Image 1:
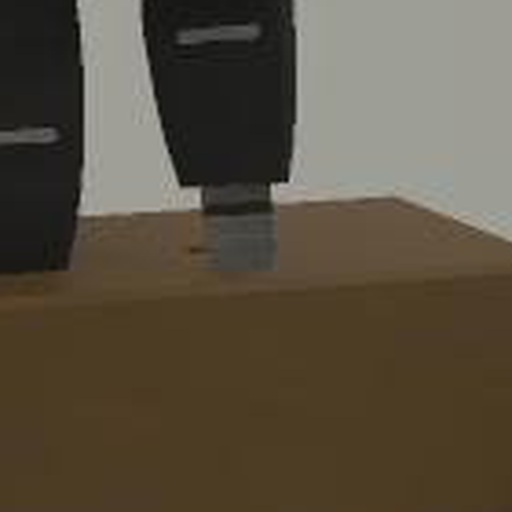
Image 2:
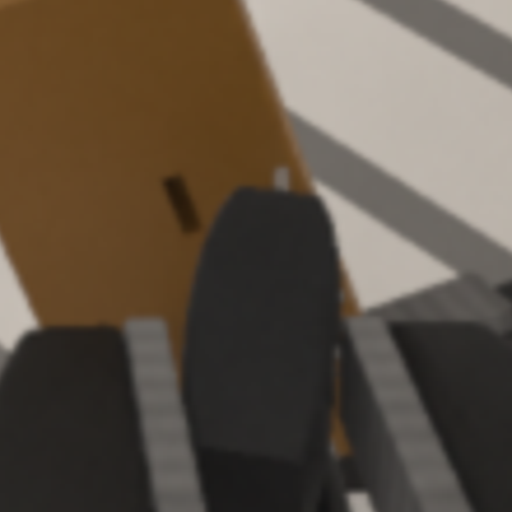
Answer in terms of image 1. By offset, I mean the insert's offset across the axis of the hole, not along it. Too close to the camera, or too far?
Too close.
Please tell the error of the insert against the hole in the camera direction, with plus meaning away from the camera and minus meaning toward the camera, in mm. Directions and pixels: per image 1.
-6.3 mm
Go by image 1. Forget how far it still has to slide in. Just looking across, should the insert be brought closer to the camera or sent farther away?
farther away
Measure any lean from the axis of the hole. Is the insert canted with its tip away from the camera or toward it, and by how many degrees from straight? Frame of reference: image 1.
Tip toward the camera, 11°
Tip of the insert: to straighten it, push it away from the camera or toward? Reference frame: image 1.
Away
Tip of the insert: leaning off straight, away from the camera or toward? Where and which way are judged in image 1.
Toward
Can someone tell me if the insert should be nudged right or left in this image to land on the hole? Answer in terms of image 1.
It should be nudged left.
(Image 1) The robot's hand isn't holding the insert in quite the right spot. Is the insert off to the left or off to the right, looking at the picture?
It's off to the right.
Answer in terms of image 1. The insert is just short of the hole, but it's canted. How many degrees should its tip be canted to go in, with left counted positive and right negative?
+3°
